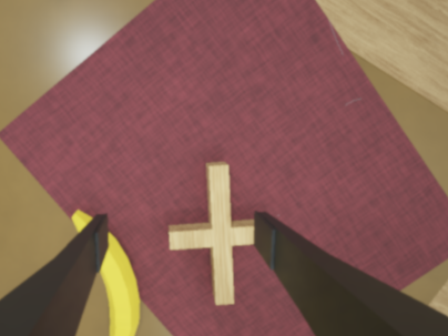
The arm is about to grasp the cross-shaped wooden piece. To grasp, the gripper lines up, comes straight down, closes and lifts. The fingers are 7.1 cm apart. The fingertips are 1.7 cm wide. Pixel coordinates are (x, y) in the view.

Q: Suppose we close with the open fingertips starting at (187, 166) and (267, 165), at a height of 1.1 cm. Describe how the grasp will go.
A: It's held firmly, and lifts cleanly.
